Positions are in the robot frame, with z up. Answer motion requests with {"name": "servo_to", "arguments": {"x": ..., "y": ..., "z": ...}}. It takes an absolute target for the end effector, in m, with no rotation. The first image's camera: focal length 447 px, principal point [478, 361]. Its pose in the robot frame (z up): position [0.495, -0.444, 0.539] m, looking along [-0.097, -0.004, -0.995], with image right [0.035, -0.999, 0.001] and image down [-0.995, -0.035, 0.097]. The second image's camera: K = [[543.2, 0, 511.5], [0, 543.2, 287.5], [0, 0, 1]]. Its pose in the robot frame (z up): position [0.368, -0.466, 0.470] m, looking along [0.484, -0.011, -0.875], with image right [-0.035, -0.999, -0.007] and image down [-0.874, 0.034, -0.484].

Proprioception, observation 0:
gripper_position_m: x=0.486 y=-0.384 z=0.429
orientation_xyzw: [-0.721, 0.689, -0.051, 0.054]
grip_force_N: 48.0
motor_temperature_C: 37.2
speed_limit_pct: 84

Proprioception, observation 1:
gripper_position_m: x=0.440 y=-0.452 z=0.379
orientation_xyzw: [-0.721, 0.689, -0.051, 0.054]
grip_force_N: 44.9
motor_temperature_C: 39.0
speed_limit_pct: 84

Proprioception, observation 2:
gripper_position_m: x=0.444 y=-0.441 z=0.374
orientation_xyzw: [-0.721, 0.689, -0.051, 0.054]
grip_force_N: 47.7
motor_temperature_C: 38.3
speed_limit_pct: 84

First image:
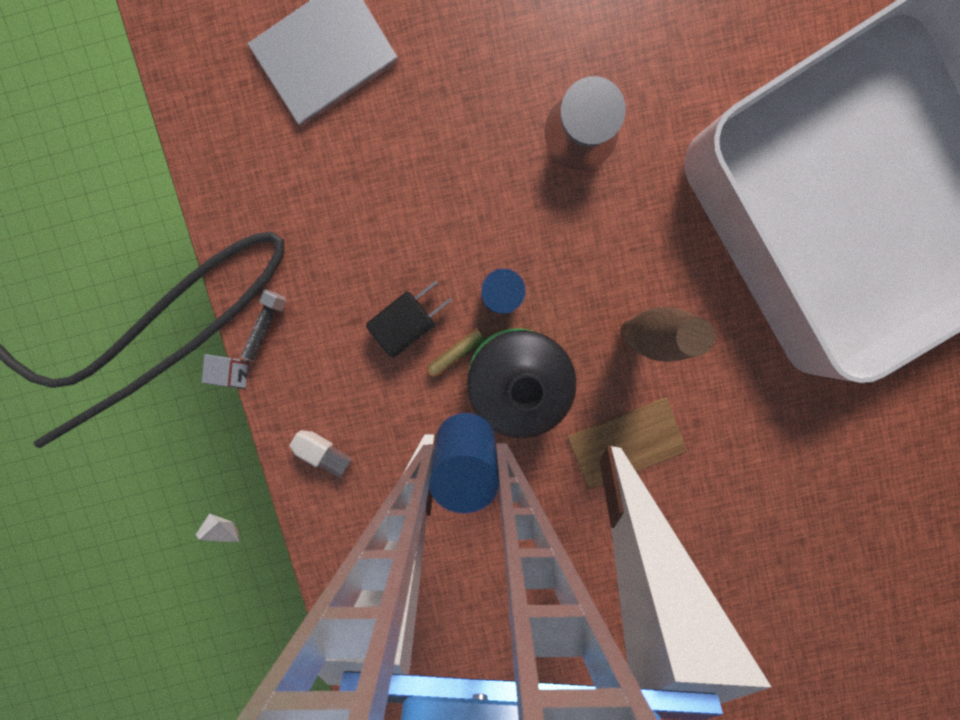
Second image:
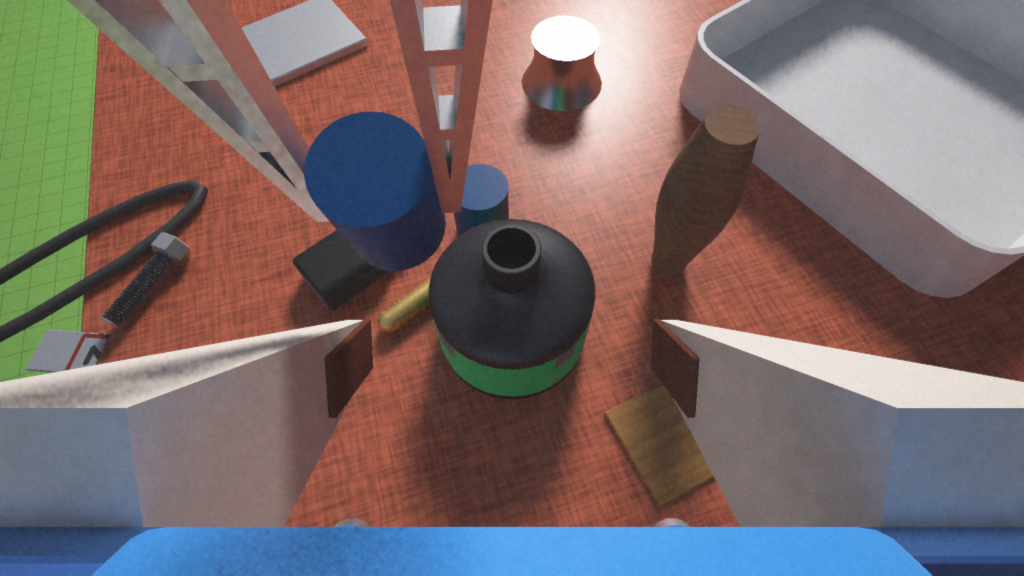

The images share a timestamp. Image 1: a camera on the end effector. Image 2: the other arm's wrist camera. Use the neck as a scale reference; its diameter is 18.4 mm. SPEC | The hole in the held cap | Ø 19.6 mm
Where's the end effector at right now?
x=0.444 y=-0.441 z=0.374
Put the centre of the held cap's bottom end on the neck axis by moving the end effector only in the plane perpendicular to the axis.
{"name": "servo_to", "arguments": {"x": 0.458, "y": -0.469, "z": 0.374}}
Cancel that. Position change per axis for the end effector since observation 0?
x=-0.042 y=-0.057 z=-0.055
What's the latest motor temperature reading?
38.3 C
